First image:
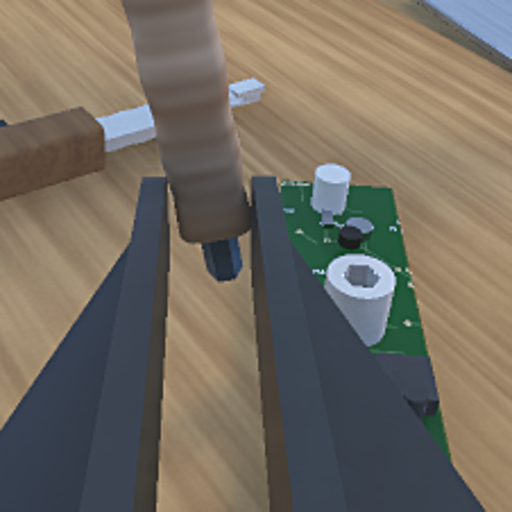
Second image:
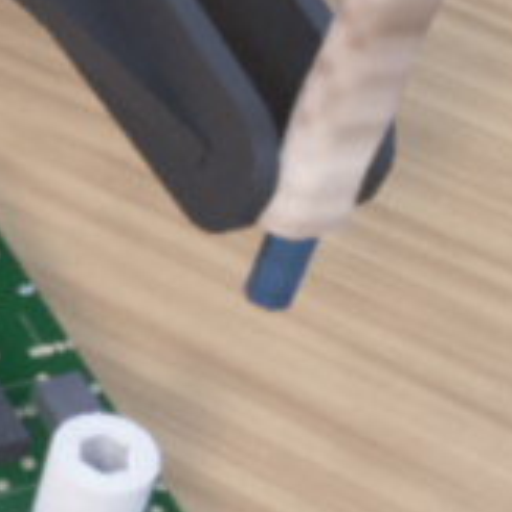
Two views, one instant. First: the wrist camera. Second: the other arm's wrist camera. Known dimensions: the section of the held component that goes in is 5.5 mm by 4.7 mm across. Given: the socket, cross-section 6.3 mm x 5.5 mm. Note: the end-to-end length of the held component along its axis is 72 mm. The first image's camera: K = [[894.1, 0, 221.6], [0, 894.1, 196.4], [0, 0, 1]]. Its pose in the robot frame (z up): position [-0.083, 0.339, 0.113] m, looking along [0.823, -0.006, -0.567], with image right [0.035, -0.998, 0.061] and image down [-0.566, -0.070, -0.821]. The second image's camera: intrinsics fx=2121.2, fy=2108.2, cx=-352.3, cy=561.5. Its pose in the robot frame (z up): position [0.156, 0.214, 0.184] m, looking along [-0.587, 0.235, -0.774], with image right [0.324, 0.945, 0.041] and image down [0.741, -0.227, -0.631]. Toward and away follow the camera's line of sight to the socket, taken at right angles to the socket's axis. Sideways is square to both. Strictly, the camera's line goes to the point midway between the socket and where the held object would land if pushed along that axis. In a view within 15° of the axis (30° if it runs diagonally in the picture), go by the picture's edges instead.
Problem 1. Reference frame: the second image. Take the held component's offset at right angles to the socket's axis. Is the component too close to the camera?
No.
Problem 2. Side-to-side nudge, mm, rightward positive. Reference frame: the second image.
-10.6 mm
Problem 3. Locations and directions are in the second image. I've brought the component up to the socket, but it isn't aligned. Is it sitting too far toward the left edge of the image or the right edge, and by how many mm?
The right edge, 10.6 mm
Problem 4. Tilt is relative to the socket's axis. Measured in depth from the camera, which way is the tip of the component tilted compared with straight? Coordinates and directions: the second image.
Toward the camera
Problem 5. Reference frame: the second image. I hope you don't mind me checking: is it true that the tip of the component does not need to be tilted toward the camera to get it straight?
Yes
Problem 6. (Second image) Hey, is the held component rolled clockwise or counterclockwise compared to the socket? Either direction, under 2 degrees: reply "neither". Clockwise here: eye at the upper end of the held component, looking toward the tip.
counterclockwise
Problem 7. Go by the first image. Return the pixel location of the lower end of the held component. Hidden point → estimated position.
[225, 269]
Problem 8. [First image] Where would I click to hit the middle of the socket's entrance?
[361, 275]
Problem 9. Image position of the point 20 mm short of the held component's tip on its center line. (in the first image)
[204, 172]
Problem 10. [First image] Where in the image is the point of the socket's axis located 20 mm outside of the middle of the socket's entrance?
[380, 174]
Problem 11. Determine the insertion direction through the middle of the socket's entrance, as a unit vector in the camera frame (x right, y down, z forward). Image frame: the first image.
[-0.06, 0.82, 0.57]
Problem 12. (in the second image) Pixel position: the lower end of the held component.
[265, 299]
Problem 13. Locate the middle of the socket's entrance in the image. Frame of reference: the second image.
[105, 453]
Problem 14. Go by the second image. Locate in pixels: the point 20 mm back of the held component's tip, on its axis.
[334, 134]
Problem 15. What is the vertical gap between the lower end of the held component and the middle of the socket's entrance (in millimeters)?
7.3 mm
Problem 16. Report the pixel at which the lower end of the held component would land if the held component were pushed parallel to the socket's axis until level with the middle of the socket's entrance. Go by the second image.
[248, 347]
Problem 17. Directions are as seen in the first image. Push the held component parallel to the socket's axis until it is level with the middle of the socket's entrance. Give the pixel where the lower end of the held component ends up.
[222, 306]
